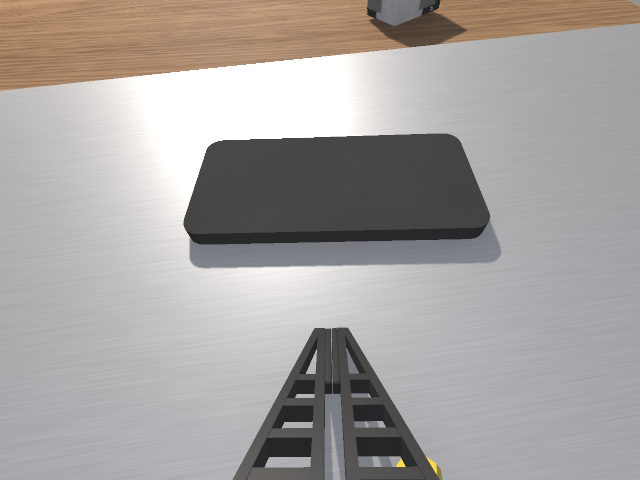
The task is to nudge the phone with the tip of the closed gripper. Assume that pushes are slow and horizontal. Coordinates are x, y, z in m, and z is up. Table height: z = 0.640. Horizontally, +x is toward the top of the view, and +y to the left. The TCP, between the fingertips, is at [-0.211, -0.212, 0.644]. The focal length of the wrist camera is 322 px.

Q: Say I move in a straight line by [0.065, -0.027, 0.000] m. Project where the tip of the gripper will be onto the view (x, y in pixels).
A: [382, 205]

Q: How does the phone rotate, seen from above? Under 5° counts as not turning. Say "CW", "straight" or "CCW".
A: CCW
